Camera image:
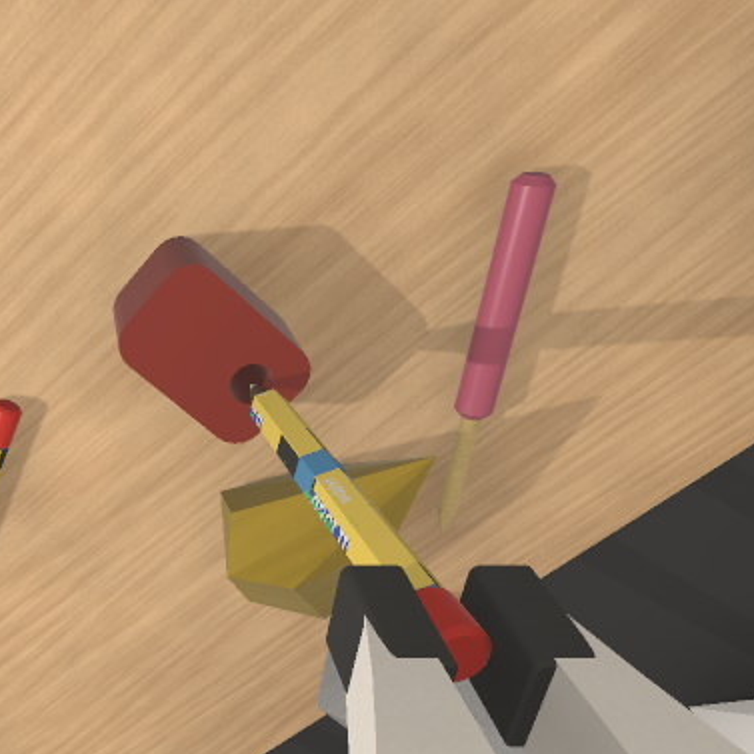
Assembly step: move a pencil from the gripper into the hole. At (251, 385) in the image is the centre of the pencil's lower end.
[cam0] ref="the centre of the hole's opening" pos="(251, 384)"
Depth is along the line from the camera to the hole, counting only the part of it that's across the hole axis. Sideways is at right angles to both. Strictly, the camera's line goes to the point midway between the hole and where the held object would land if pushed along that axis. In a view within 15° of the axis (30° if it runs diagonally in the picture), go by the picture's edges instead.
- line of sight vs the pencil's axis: 21°
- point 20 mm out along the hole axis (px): (266, 417)
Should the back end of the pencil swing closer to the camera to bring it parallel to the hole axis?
no
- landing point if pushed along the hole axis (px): (251, 385)
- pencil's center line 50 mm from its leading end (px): (307, 458)
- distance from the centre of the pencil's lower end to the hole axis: 0.3 mm
